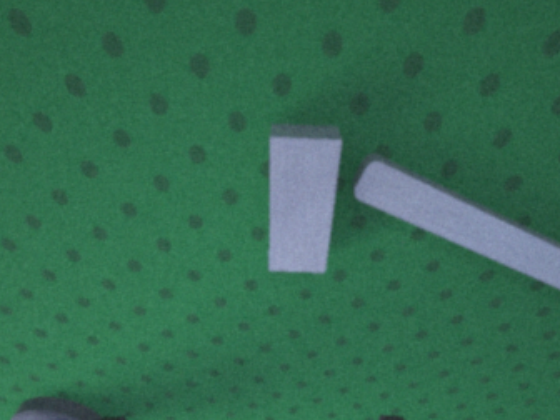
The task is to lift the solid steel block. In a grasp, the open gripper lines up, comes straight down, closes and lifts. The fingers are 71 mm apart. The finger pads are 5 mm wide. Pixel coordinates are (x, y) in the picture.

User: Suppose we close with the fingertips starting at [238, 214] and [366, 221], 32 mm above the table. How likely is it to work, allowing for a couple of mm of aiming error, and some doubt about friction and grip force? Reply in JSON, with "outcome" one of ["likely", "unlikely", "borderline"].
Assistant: {"outcome": "unlikely"}
